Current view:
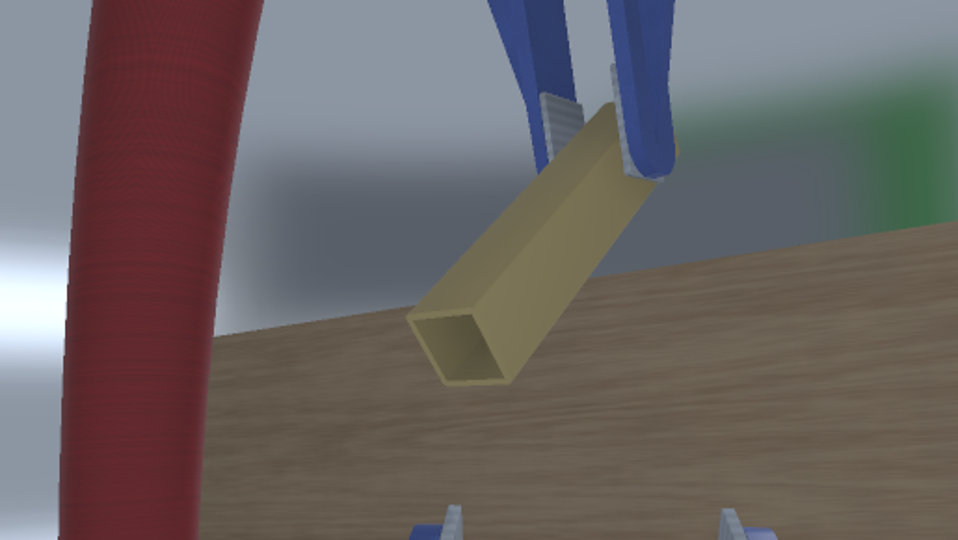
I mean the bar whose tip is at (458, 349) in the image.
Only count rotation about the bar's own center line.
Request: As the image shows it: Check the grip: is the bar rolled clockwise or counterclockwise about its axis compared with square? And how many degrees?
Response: 5° clockwise

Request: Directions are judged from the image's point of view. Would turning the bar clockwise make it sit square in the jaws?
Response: No
